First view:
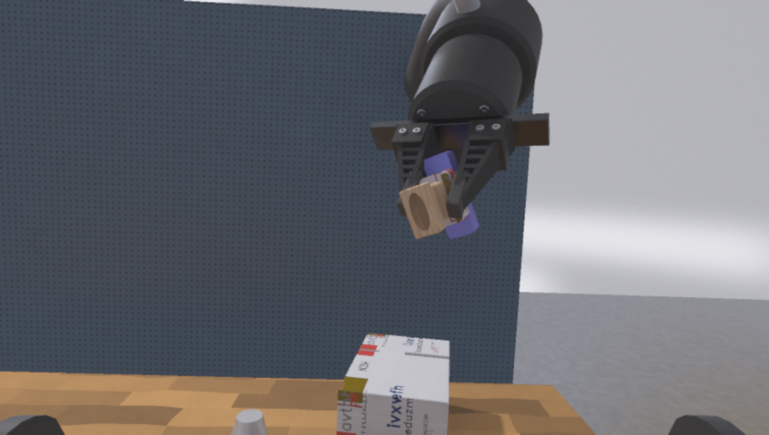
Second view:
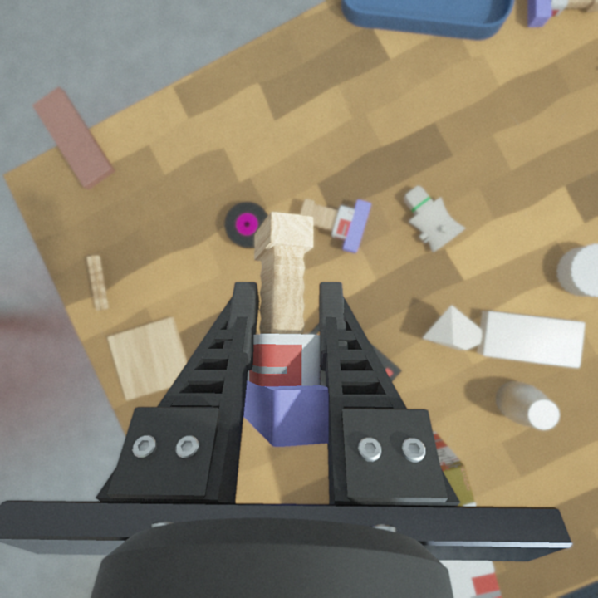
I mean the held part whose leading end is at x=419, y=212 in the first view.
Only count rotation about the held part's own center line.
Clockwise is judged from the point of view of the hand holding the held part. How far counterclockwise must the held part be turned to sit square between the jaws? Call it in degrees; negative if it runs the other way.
19

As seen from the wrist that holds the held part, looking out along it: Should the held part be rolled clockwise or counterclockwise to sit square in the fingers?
counterclockwise
